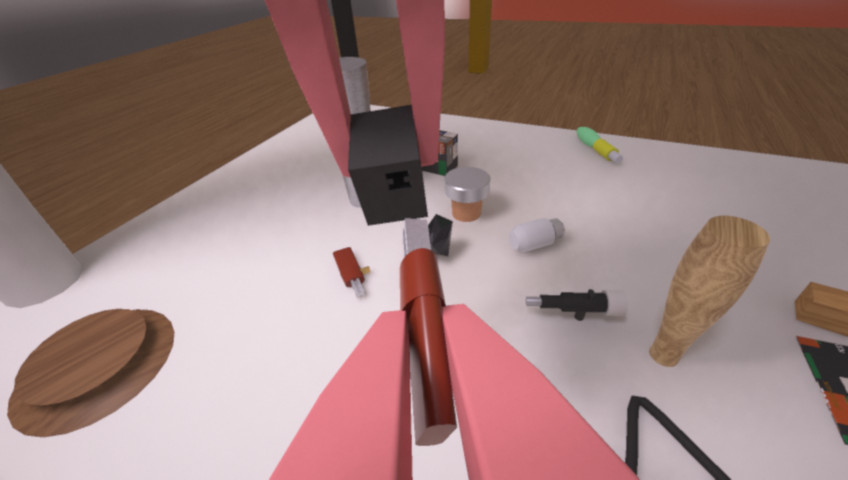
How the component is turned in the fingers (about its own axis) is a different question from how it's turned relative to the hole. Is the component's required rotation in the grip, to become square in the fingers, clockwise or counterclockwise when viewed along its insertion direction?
Counterclockwise

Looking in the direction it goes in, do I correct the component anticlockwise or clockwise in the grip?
anticlockwise

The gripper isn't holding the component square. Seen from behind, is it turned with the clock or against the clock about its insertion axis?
It's turned with the clock.

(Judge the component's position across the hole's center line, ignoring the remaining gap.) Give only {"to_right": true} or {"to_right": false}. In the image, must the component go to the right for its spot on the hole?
{"to_right": false}

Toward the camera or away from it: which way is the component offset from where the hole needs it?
Away

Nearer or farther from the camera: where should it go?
nearer

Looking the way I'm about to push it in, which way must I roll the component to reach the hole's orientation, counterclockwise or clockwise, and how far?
Counterclockwise, 17°.

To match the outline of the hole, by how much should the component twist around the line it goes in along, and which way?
Anticlockwise, 17°.
